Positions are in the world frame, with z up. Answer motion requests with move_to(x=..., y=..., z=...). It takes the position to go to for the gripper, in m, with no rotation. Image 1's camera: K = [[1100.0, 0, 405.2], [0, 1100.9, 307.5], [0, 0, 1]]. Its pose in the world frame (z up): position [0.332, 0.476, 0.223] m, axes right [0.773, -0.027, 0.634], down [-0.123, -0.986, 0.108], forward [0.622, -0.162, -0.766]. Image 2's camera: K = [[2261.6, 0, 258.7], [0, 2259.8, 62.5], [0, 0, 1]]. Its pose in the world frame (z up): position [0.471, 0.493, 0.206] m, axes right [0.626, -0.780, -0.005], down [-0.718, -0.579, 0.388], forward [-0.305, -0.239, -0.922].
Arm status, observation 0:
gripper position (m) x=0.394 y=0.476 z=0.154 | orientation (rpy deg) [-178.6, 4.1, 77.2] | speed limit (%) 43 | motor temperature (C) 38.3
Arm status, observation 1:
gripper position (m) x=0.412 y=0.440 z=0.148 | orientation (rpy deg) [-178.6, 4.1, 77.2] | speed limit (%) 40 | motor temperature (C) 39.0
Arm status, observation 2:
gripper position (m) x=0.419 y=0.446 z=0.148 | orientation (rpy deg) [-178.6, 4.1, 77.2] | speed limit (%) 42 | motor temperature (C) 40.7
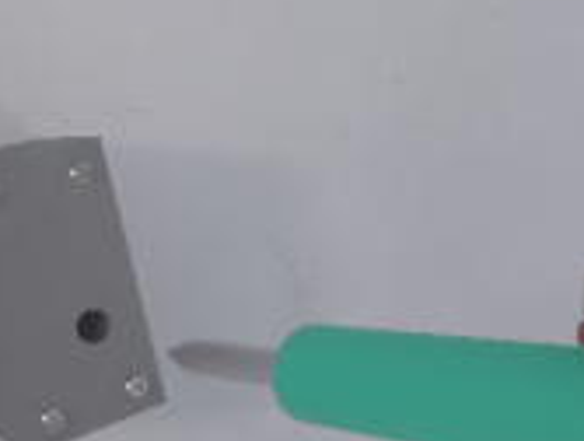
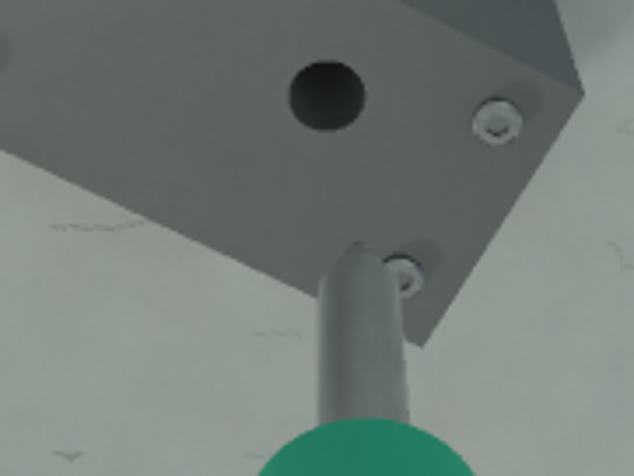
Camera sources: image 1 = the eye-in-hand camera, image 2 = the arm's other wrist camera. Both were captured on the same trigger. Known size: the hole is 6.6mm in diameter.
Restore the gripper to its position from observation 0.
move_to(x=0.394, y=0.476, z=0.154)

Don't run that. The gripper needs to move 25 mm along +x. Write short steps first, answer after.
Now at x=0.419 y=0.446 z=0.148
Move by x=0.025 y=0.000 z=0.000
x: 0.419 + 0.025 = 0.444
y: 0.446 + 0.000 = 0.446
z: 0.148 + 0.000 = 0.148
So: move_to(x=0.444, y=0.446, z=0.148)

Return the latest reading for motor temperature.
40.7 C
